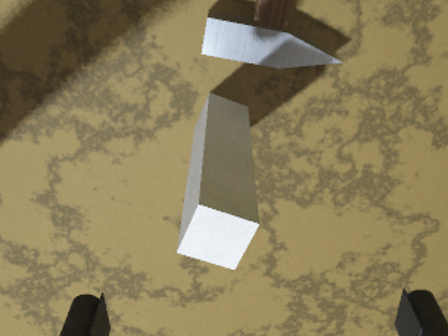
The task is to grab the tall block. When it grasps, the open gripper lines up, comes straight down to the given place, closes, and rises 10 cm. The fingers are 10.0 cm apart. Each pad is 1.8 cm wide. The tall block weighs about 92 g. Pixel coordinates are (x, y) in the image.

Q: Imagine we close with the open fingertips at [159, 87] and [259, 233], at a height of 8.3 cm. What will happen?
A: It's held firmly, and lifts cleanly.
